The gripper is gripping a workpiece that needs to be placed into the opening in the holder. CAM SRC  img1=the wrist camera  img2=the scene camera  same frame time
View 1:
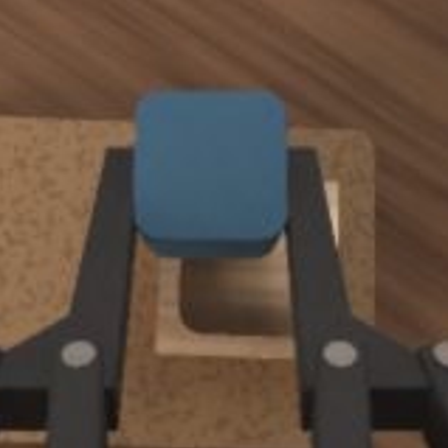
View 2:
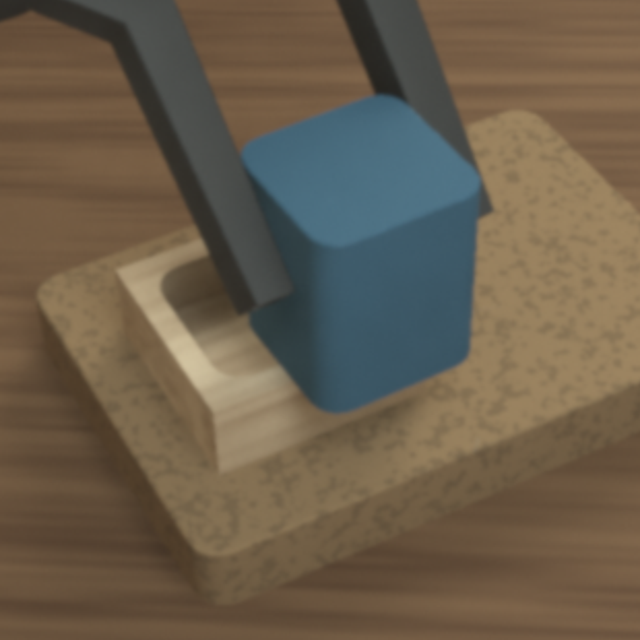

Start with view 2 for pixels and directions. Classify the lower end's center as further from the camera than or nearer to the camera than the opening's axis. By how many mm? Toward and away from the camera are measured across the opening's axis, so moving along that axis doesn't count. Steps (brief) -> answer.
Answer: Lower end at [358, 335], opening at [267, 298]
Gap along the axis ≈ 0.3 mm
Pushed straight in, it lands at [358, 337]
Its miss has a component of 42.5 px nearer to the camera
Scale that way ≈ 4.71 px/mm
Offset = 42.5 / 4.71 = 9.0 mm
Answer: nearer, 9.0 mm

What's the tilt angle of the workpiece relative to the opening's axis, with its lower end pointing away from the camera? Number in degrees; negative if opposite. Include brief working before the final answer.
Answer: If it were straight, the workpiece would be seen about 46° from end-on
It's seen about 46° from end-on
Its back end leans 46 - 46 = 0°
Answer: 0

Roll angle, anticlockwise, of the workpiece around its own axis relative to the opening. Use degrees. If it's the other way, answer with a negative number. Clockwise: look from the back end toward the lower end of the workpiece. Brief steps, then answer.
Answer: Across its lower end, its midline runs from [280, 367] to [433, 304]
Matched to the opening, that would run from [279, 365] to [435, 306]
So it's rolled about 2° anticlockwise
Answer: 2

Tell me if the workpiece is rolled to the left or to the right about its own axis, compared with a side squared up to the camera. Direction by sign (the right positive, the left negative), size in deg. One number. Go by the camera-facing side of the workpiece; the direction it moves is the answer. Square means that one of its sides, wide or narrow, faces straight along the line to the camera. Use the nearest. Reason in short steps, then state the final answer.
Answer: Across its lower end, its midline runs from [280, 367] to [433, 304]
Square to the camera, that would run from [269, 335] to [447, 335]
So it's rolled about 31° to the right
Answer: 31
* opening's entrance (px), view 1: [248, 266]
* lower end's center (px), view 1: [211, 193]
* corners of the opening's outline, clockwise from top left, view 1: [183, 195], [318, 201], [316, 338], [176, 333]
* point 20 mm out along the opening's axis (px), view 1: [254, 256]
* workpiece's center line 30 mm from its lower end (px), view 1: [210, 165]
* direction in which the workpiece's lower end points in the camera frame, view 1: [0.00, 0.23, 0.97]
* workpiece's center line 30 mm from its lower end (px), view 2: [358, 171]
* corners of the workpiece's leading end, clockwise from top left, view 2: [238, 315], [387, 255], [482, 357], [326, 423]
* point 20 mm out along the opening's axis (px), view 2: [260, 193]
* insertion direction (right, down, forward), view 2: [0.06, 0.70, 0.72]
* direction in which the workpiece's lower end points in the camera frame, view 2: [0.05, 0.70, 0.71]
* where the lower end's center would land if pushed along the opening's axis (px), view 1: [211, 193]
